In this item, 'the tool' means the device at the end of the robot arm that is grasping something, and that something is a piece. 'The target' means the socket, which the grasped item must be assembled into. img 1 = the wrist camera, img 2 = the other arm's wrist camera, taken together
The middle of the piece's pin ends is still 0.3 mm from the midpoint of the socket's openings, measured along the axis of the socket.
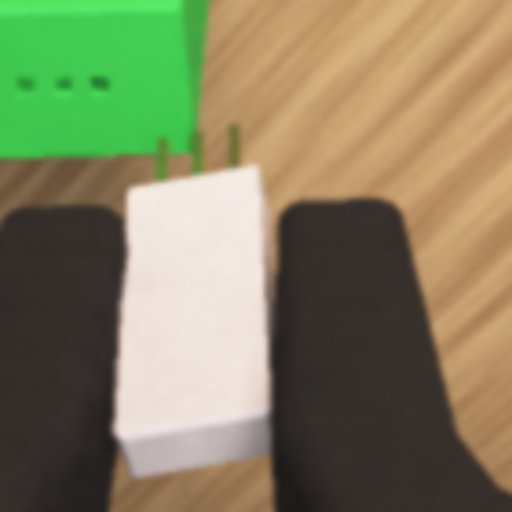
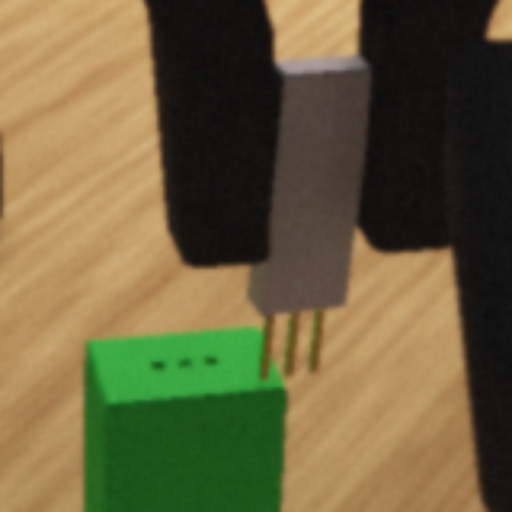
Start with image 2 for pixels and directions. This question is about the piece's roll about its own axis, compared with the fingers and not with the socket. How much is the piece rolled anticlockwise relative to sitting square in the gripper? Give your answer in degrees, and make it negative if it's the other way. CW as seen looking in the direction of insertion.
9
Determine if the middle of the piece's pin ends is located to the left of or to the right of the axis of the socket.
Right
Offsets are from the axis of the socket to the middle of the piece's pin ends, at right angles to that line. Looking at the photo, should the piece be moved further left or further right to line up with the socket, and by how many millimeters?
Further left, 10 mm
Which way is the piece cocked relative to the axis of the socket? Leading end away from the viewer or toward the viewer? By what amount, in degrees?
Toward, 1 deg
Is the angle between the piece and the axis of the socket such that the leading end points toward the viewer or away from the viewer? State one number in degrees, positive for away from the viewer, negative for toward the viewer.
-1
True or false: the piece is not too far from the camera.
True
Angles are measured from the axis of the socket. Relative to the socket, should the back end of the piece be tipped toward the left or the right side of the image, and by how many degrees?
Toward the left side, 3 degrees
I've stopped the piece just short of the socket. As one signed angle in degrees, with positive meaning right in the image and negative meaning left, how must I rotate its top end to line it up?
-3°
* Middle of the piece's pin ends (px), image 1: (199, 135)
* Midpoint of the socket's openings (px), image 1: (62, 86)
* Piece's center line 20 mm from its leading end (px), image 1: (199, 313)
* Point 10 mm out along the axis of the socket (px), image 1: (44, 168)
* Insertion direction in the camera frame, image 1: [-0.02, -0.62, 0.79]
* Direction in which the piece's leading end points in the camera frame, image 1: [-0.07, -0.61, 0.79]
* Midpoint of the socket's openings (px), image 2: (184, 363)
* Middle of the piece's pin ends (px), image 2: (288, 374)
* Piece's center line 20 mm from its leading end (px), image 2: (309, 184)
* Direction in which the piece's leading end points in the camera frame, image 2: [-0.10, 0.90, 0.42]
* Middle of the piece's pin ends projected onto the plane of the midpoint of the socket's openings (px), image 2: (288, 377)
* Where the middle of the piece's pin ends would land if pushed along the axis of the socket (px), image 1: (199, 133)
